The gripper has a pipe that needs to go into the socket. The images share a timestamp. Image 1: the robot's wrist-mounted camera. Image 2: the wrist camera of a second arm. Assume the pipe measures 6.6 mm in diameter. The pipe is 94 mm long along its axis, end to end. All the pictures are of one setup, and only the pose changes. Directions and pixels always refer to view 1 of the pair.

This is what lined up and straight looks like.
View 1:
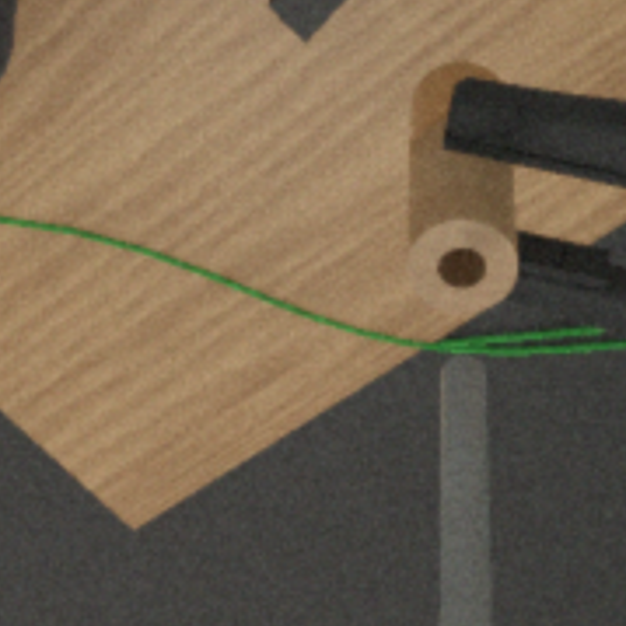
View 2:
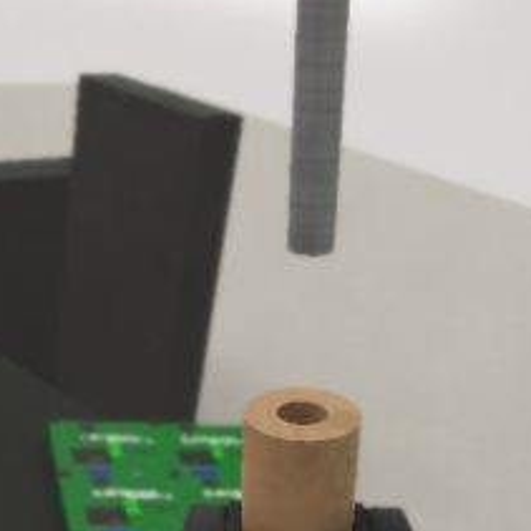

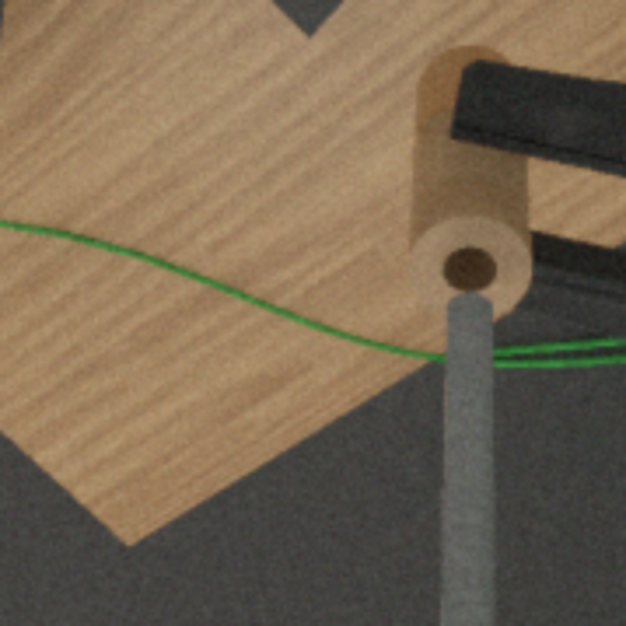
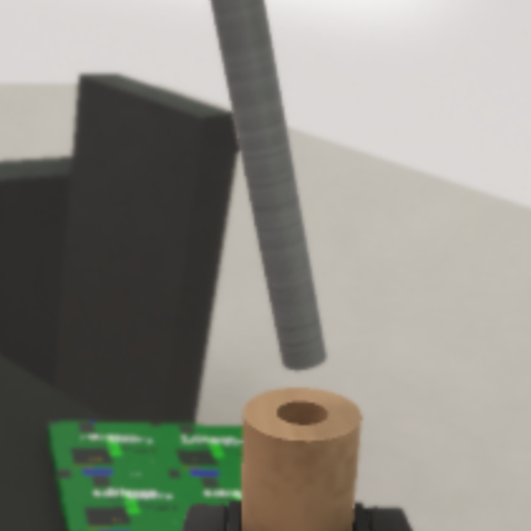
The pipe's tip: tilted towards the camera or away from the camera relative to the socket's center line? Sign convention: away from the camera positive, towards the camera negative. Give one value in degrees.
-12
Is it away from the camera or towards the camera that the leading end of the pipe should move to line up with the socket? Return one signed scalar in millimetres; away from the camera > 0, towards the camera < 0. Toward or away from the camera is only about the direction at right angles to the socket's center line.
-0.1
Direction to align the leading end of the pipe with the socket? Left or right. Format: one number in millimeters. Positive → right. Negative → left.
0.0
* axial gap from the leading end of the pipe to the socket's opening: 8.6 mm

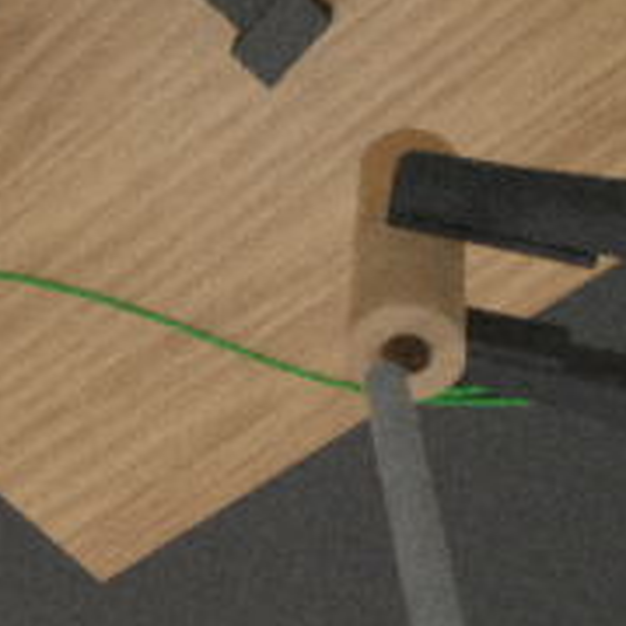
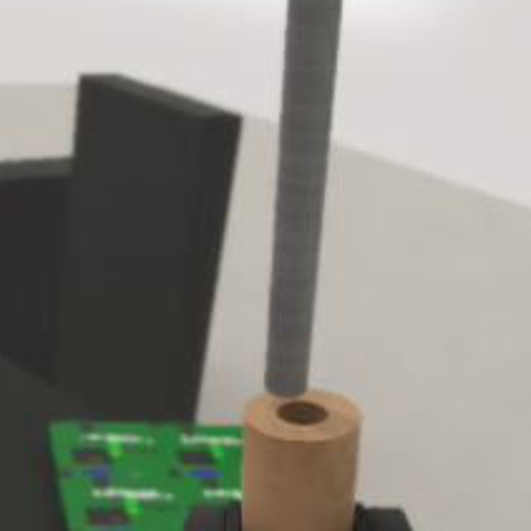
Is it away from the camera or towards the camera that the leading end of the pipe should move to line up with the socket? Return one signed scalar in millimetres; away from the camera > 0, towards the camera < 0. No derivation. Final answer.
-2.2
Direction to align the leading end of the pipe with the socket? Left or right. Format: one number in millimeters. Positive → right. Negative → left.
2.9
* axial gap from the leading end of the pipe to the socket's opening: 3.2 mm

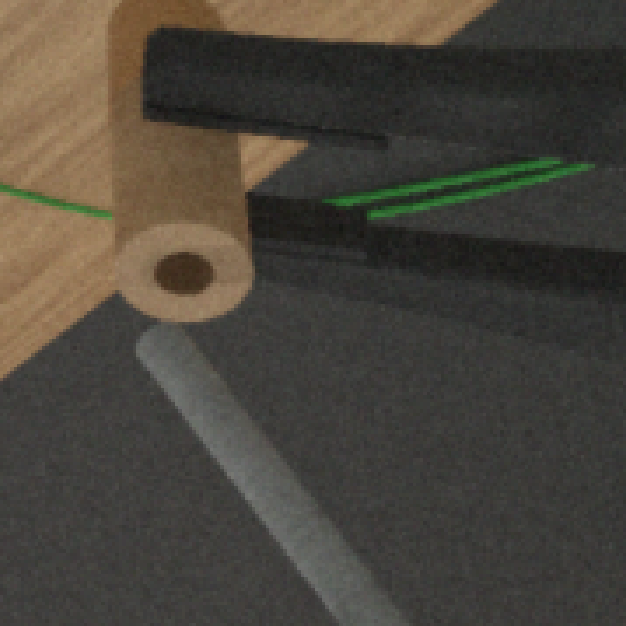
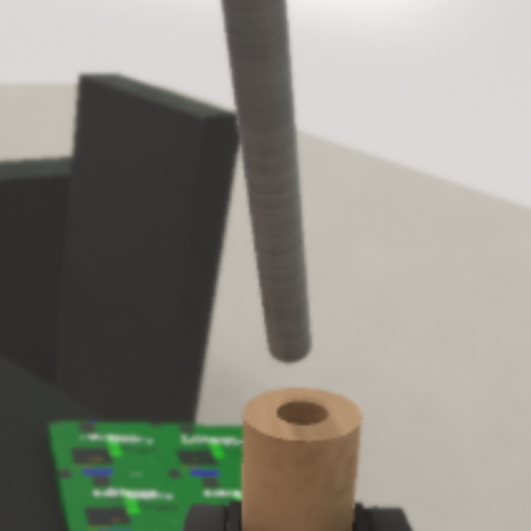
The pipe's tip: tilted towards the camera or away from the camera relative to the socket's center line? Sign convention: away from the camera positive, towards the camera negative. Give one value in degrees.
-9
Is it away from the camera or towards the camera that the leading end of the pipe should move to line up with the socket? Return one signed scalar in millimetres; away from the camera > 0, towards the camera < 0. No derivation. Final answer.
-1.9
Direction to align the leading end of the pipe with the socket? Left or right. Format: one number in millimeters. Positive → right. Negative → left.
3.9
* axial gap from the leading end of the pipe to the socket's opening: 9.3 mm
